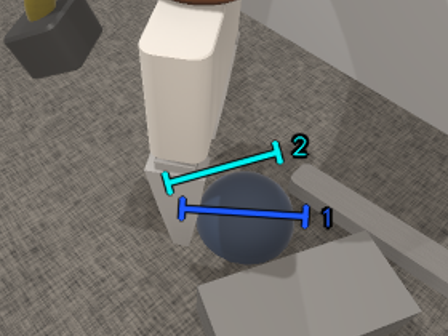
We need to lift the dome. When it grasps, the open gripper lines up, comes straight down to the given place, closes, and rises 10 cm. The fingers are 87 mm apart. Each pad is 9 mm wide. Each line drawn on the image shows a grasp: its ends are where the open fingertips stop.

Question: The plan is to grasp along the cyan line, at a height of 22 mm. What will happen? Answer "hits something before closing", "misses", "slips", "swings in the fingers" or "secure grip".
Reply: misses
